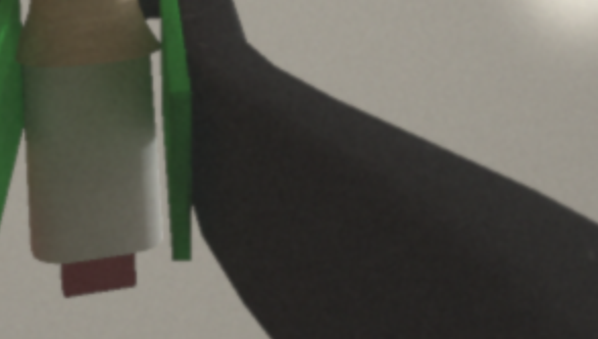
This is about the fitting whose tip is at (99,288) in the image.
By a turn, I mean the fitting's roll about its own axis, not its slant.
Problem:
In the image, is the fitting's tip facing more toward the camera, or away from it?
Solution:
Away

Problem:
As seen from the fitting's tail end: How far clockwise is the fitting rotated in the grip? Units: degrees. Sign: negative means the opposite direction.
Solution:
-11

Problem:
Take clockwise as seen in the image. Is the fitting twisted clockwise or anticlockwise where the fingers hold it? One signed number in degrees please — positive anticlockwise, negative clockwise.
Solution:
11
